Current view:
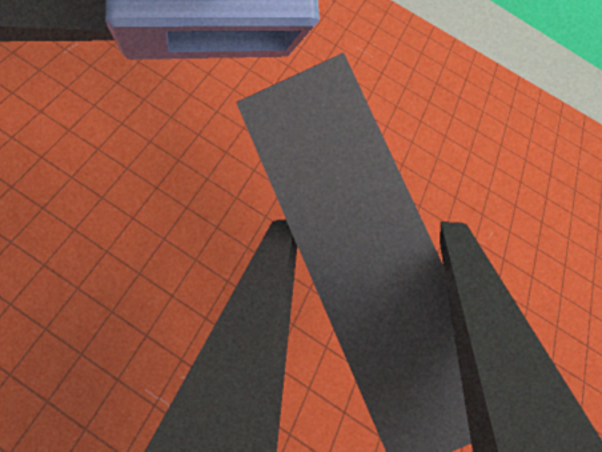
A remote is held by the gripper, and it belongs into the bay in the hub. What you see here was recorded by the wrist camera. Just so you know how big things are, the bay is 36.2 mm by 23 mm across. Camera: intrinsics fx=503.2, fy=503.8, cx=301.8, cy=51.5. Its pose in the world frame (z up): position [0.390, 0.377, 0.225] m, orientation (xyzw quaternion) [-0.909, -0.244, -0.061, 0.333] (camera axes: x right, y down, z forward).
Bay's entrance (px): (232, 41)
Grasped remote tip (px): (293, 79)
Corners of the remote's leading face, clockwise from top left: (235, 101), (343, 52), (344, 58), (249, 102)
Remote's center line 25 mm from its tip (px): (330, 162)
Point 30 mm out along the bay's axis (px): (236, 147)
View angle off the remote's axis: 85°
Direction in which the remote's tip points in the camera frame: [-0.41, -0.90, 0.14]
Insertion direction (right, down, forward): [-0.07, -0.97, 0.23]
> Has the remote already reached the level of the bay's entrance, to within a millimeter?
No
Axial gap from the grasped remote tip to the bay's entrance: 12.3 mm
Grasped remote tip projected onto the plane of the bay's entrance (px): (290, 36)
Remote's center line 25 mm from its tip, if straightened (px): (299, 170)
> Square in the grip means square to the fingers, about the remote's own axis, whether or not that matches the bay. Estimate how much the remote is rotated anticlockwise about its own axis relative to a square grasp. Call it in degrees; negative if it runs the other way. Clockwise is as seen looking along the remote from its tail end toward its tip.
-2
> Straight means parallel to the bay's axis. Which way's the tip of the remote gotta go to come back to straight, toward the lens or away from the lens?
Away
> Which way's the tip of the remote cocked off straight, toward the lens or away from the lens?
Toward
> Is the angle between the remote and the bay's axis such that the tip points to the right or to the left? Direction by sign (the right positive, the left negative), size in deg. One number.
-20
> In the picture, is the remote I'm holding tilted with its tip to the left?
Yes
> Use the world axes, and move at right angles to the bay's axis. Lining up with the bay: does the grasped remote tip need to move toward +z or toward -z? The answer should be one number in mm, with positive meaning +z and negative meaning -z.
-6.1
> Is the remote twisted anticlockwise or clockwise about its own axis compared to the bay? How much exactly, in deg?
20° anticlockwise
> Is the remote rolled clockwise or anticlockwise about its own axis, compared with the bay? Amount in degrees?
20° anticlockwise
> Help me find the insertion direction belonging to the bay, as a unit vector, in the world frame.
[-0.54, 0.76, 0.36]
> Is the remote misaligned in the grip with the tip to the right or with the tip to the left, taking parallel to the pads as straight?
Left
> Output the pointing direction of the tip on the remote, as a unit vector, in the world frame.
[-0.80, 0.51, 0.30]
